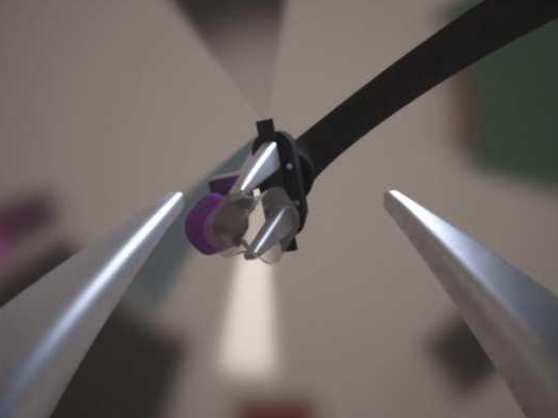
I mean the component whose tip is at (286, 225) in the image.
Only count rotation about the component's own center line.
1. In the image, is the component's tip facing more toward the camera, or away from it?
Toward
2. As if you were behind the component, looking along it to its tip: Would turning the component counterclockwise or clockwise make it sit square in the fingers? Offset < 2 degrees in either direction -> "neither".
Counterclockwise
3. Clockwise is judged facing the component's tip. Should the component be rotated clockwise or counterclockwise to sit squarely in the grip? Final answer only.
Clockwise
